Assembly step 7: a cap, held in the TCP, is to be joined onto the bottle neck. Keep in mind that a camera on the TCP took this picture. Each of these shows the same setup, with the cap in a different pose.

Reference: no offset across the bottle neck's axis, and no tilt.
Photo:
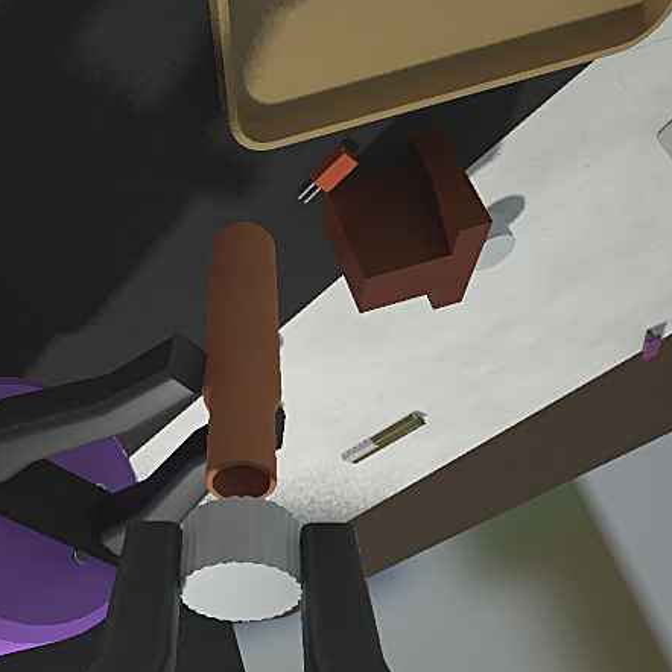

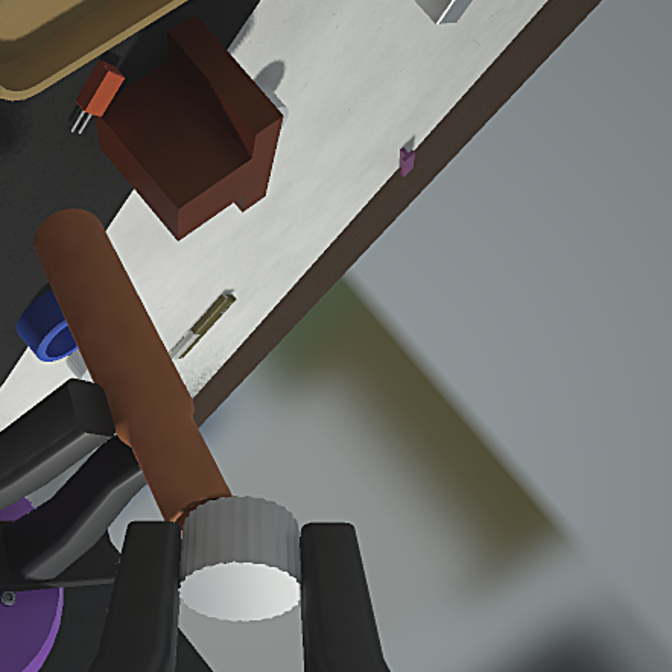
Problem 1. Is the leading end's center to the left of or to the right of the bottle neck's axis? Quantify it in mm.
Right, 5 mm
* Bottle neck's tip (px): [201, 514]
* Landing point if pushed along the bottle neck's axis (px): [224, 497]

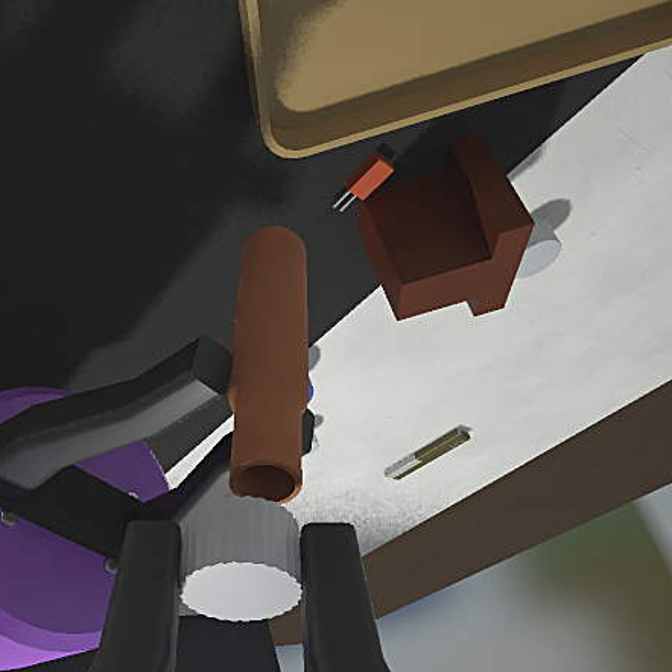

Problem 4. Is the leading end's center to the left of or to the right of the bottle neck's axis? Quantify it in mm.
Left, 4 mm
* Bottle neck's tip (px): [265, 484]
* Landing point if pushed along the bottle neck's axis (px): [243, 493]

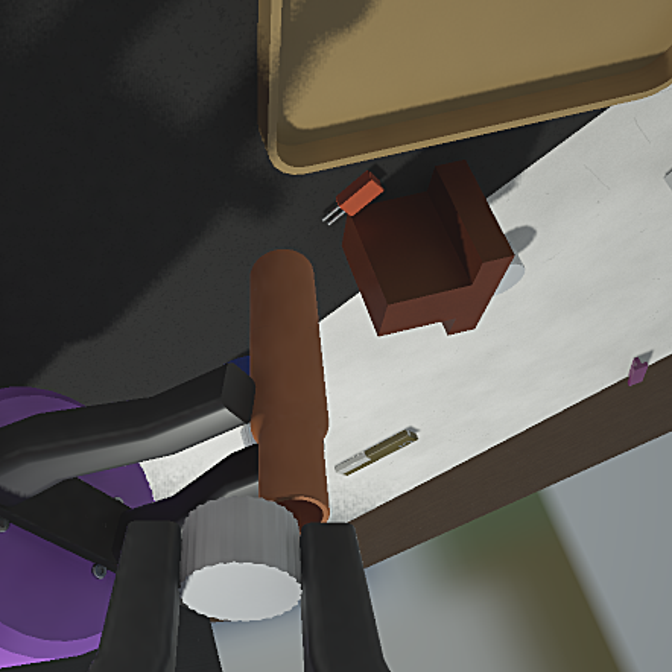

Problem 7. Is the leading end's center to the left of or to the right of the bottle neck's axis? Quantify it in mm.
Left, 10 mm
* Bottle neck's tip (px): [294, 516]
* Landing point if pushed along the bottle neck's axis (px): [241, 500]

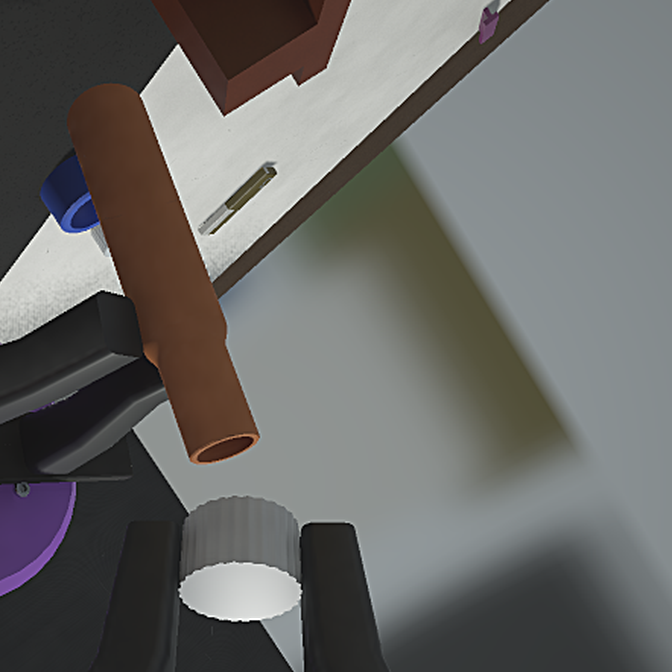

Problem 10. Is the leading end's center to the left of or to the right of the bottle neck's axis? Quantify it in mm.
Left, 2 mm
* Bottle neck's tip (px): [225, 449]
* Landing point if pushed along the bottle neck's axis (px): [214, 455]

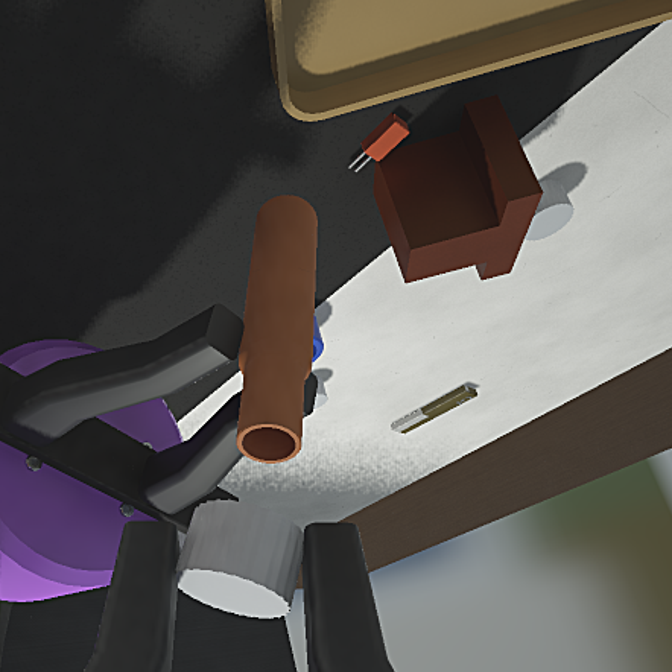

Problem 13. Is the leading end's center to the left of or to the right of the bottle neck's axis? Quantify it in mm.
Left, 2 mm
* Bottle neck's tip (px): [268, 444]
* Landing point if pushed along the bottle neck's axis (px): [259, 427]

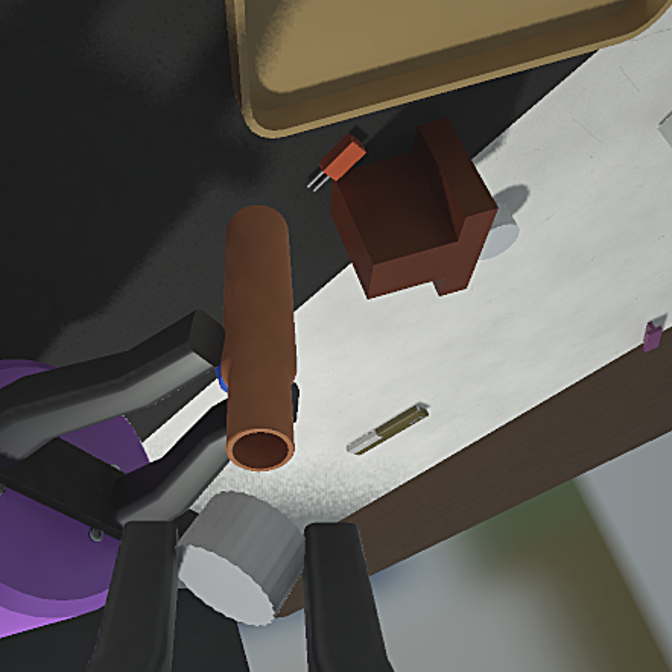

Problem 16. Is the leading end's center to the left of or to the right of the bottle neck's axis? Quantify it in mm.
Left, 1 mm
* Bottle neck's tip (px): [260, 451]
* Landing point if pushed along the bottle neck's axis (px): [257, 450]

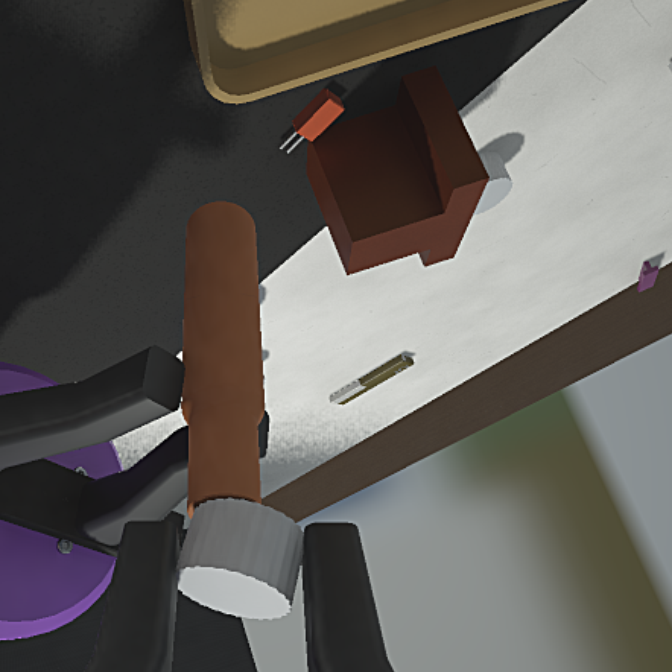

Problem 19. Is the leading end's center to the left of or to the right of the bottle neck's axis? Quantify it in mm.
Right, 4 mm
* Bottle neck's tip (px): [224, 513]
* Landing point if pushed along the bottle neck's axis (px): [248, 512]
